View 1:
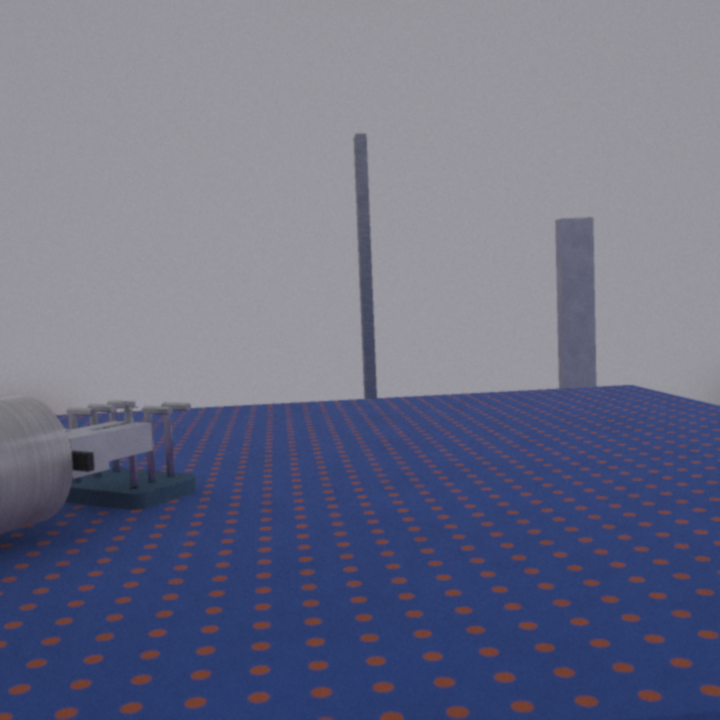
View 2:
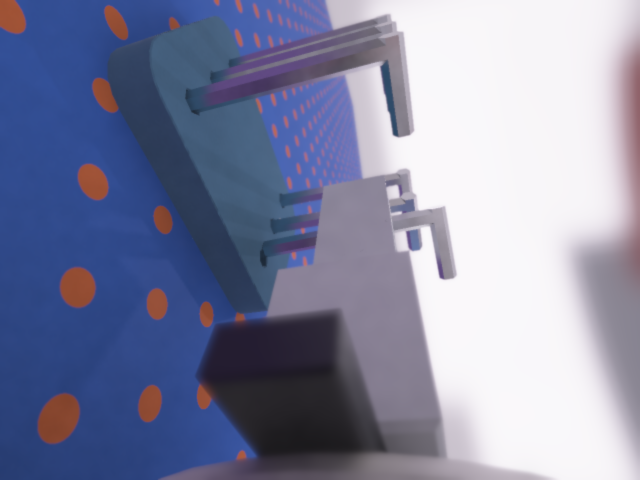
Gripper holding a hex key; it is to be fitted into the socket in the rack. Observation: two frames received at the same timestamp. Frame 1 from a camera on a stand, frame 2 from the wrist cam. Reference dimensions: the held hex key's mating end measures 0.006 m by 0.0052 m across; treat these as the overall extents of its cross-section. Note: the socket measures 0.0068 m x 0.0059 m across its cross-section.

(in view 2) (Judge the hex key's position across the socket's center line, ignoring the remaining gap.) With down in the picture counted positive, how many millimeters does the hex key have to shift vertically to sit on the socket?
3.1 mm

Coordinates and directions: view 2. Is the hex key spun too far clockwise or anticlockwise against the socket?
clockwise

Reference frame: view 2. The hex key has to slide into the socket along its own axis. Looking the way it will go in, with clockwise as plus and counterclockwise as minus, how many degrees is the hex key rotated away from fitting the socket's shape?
+24°

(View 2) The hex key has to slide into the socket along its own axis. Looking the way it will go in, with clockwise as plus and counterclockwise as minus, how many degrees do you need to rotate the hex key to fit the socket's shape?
-24°

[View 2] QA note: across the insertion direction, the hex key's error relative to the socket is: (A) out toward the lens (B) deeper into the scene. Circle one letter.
B

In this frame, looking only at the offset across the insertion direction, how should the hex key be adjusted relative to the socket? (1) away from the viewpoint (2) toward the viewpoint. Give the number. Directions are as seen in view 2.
2

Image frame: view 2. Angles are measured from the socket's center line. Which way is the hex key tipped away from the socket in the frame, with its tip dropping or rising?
dropping

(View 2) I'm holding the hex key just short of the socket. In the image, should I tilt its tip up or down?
Up
